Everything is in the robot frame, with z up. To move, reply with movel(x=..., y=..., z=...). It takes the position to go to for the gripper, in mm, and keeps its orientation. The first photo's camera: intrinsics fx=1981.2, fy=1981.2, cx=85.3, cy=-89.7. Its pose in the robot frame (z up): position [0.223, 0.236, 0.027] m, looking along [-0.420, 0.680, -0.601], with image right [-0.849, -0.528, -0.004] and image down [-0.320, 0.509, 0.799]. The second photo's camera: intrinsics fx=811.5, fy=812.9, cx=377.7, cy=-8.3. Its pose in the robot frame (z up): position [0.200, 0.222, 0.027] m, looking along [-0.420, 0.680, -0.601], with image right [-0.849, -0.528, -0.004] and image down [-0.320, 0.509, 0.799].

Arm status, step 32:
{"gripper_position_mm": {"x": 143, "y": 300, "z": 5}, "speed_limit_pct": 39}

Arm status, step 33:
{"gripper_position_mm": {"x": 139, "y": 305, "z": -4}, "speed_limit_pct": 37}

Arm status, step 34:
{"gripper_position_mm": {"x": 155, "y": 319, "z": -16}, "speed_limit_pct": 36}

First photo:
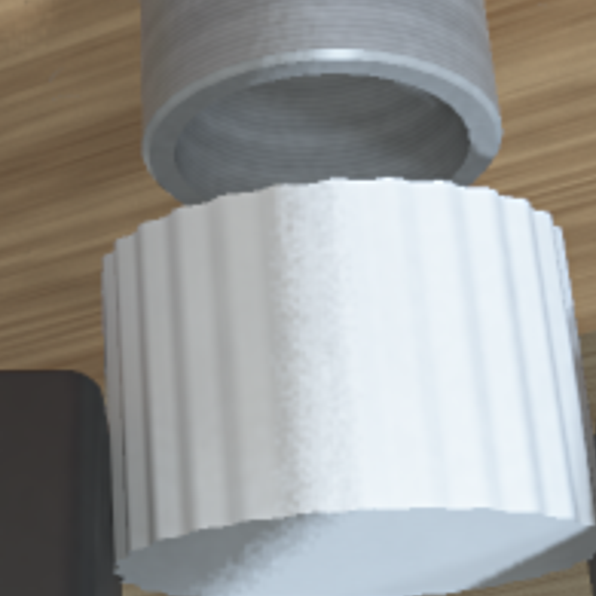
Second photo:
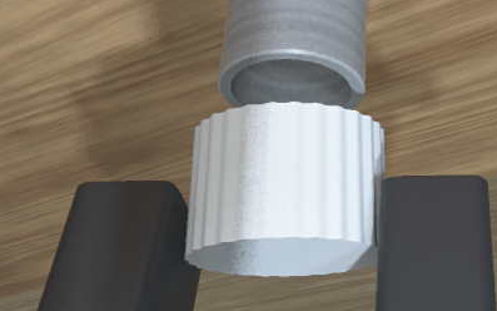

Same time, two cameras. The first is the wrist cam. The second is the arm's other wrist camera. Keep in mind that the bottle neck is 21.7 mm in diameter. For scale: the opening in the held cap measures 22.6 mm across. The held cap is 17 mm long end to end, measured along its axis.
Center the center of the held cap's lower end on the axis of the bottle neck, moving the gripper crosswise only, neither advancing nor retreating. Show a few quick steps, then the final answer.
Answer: Now at {"x": 155, "y": 319, "z": -16}
Move by {"x": 1, "y": -1, "z": 0}
x: 155 + 1 = 156
y: 319 - 1 = 318
z: -16 + 0 = -16
Final answer: movel(x=156, y=318, z=-16)
